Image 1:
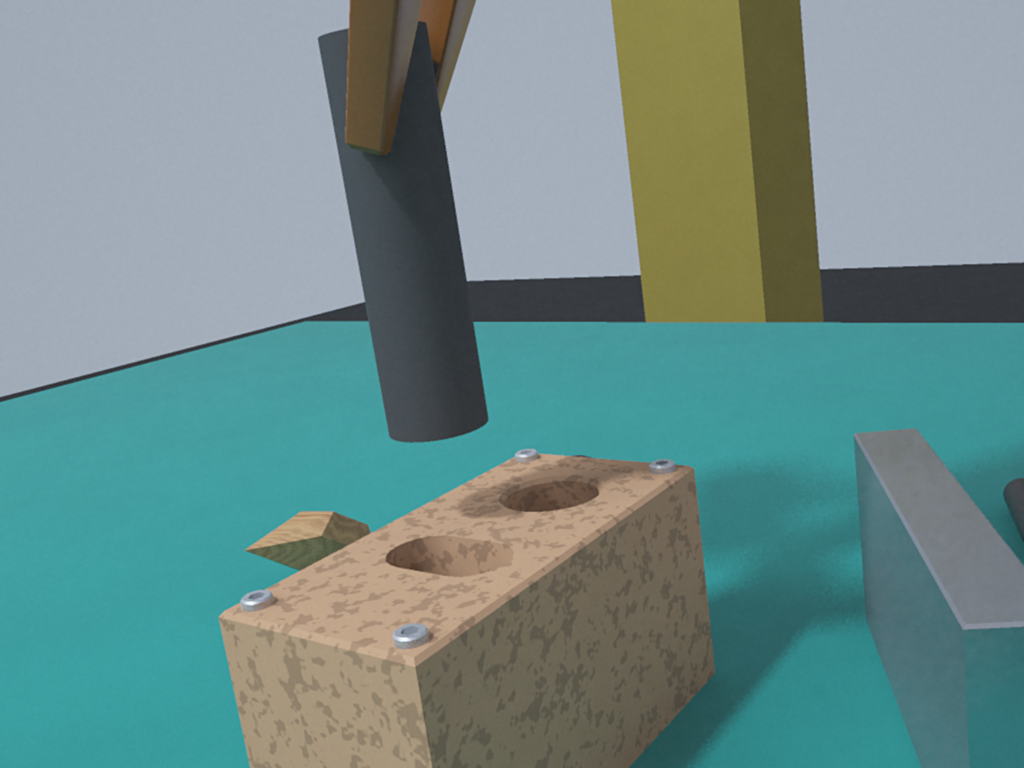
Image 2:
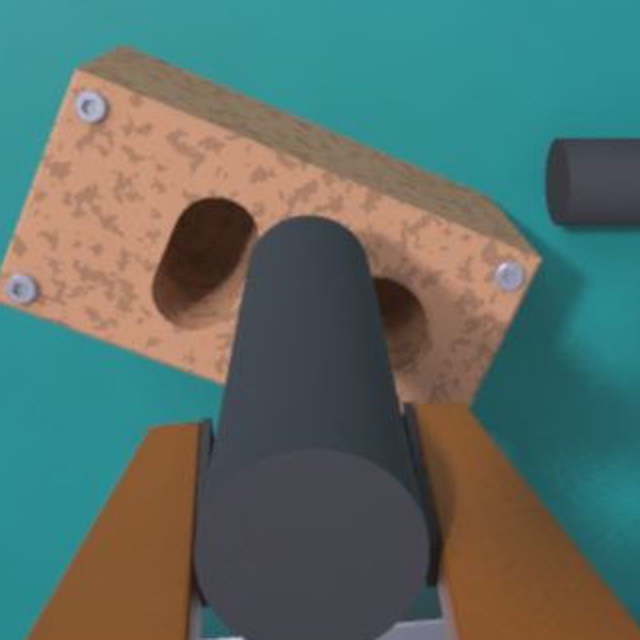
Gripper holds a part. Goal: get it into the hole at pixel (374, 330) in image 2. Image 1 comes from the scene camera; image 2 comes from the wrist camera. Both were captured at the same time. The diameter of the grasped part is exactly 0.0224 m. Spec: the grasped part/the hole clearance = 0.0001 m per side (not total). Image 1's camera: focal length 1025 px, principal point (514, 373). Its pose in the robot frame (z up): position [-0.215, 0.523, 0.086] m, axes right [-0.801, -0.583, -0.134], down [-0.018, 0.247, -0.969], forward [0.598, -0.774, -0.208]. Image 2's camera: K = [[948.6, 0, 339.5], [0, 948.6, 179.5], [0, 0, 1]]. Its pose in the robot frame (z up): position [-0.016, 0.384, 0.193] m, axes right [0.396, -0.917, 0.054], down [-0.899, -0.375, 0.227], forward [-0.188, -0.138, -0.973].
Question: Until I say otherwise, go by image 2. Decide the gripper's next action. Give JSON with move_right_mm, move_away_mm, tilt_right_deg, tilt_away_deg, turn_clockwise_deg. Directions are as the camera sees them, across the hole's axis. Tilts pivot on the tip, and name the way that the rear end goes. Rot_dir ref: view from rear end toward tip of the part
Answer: {"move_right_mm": 11.0, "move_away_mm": 21.9, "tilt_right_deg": 1, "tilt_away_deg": 1, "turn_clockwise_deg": 0}
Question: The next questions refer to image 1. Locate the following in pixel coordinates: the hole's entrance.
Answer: (551, 492)
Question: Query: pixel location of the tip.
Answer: (438, 426)
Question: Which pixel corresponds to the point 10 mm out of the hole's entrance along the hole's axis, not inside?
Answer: (545, 452)
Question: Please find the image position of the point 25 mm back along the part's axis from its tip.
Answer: (420, 316)
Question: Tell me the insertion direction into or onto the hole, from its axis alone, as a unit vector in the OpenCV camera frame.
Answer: [0.13, 0.97, 0.21]
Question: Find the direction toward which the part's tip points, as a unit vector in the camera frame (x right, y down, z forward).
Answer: [0.14, 0.96, 0.22]
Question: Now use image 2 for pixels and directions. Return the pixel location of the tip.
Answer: (308, 274)
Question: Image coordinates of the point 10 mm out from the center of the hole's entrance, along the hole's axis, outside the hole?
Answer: (379, 349)
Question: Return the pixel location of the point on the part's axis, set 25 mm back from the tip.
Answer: (309, 324)
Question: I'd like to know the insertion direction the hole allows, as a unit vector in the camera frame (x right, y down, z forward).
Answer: [-0.05, -0.23, 0.97]
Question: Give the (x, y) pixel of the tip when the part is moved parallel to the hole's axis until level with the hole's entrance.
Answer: (306, 239)
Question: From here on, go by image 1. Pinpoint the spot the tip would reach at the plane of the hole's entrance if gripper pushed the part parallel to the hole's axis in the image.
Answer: (453, 519)
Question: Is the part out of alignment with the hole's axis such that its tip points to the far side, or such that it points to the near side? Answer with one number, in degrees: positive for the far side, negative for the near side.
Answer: +0.8
